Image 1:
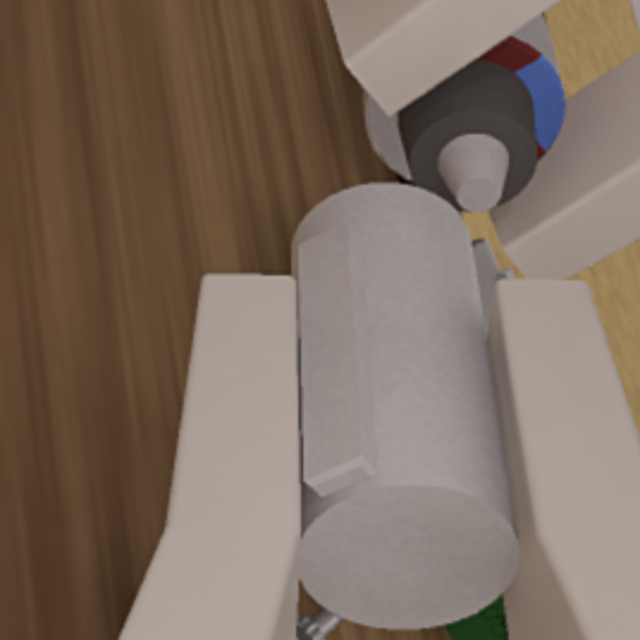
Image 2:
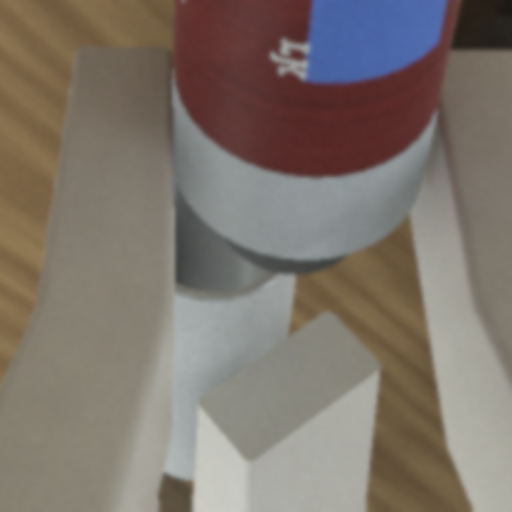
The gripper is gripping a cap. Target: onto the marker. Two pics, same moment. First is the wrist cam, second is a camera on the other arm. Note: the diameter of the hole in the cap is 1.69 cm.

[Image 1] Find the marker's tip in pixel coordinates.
x=478, y=195
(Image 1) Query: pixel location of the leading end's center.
x=381, y=251
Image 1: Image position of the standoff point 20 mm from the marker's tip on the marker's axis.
x=500, y=323
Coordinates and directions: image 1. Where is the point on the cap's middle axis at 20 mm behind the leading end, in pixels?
x=393, y=392
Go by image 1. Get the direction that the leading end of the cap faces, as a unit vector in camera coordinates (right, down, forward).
[0.01, -0.58, 0.81]
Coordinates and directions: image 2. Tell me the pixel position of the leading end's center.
x=212, y=222
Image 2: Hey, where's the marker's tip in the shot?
x=285, y=244
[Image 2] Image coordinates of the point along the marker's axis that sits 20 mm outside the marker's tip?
x=273, y=351
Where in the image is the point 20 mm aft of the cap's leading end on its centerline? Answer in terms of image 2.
x=205, y=323
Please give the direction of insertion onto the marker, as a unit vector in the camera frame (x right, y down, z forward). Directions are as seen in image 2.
[0.00, -0.72, -0.70]
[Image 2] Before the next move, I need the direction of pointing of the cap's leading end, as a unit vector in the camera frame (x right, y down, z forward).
[0.00, -0.72, -0.70]
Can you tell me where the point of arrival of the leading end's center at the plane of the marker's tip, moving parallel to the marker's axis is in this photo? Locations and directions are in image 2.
x=215, y=169
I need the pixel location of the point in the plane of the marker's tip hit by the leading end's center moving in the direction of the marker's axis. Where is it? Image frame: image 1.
x=376, y=194
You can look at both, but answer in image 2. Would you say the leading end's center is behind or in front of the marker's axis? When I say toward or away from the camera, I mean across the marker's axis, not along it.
Behind
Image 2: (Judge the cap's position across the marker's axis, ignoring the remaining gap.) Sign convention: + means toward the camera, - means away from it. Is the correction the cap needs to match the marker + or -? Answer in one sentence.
The correction is +.
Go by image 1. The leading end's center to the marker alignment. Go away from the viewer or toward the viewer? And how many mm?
1.9 mm away
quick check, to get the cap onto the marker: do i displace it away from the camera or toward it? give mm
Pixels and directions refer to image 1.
away from the camera, 1.9 mm
